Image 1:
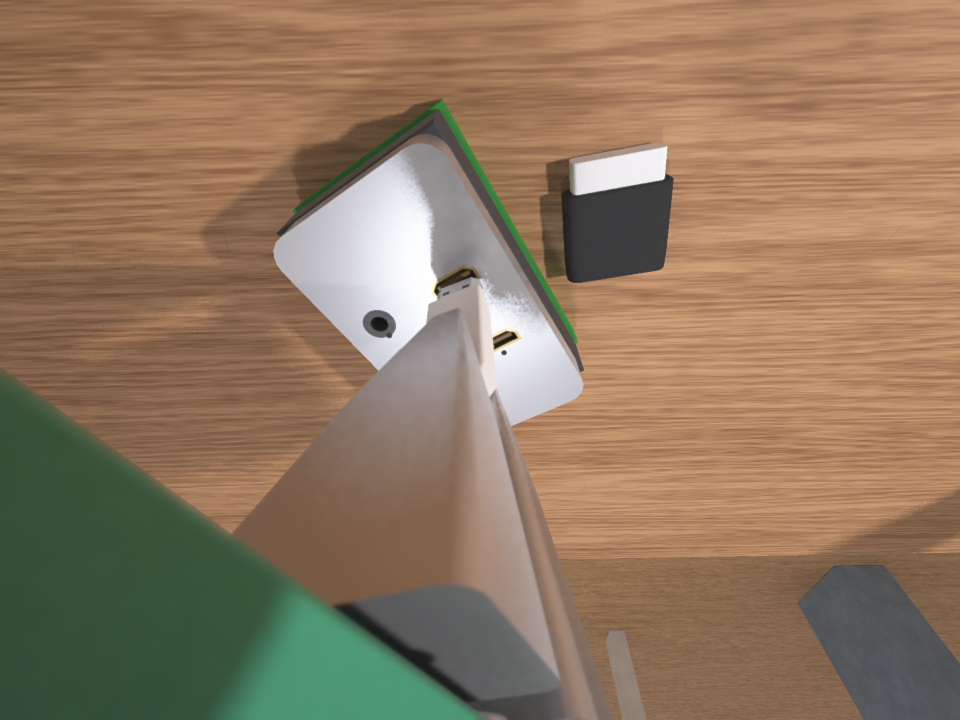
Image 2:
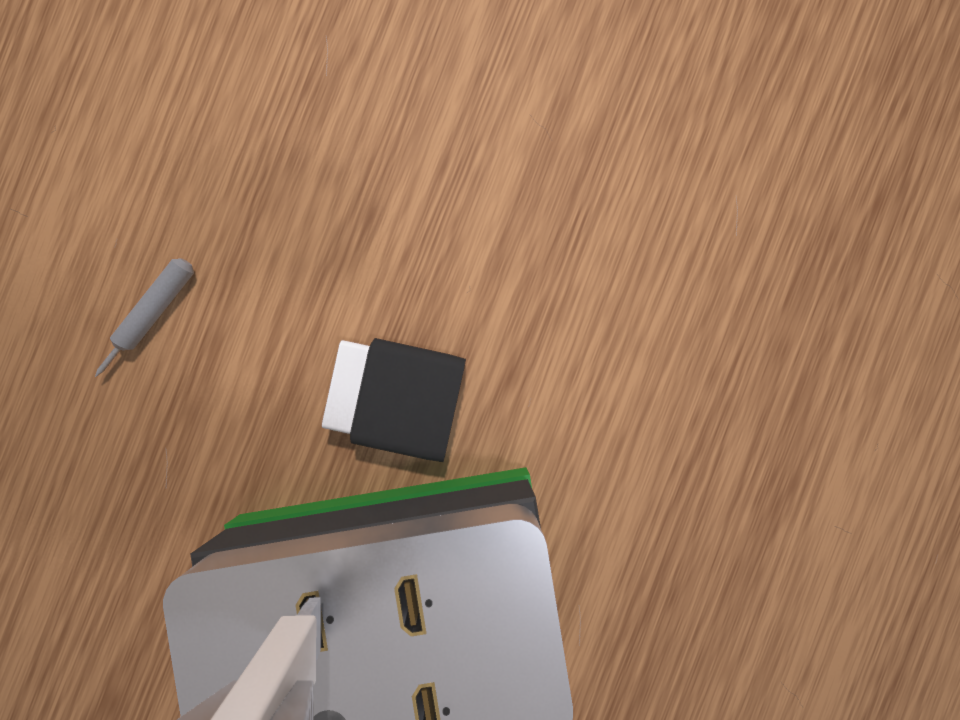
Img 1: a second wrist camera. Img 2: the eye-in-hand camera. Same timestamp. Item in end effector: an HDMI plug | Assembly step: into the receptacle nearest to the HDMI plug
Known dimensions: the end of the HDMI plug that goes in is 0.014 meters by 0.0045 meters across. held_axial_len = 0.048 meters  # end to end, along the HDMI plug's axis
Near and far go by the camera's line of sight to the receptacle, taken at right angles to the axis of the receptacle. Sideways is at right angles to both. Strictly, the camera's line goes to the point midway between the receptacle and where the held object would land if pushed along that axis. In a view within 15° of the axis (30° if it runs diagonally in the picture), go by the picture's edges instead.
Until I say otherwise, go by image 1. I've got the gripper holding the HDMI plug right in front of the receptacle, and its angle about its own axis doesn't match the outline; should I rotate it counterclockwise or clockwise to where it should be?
Rotate it 9° counterclockwise.
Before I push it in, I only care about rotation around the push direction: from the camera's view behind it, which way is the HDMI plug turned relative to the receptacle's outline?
Clockwise
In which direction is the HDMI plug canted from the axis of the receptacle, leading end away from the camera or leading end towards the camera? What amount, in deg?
Towards, 2°
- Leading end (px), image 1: (458, 288)
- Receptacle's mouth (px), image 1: (453, 282)
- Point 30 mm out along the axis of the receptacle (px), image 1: (449, 338)
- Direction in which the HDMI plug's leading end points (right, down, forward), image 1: [-0.03, -0.63, 0.78]
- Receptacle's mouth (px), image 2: (310, 622)
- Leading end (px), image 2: (311, 624)
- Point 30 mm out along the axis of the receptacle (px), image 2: (252, 719)
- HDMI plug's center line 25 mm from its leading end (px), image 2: (268, 702)
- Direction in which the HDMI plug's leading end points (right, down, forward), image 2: [-0.05, 0.01, 1.00]
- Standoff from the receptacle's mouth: 3.0 mm
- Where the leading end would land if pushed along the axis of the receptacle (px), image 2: (315, 617)
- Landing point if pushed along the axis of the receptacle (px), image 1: (459, 284)
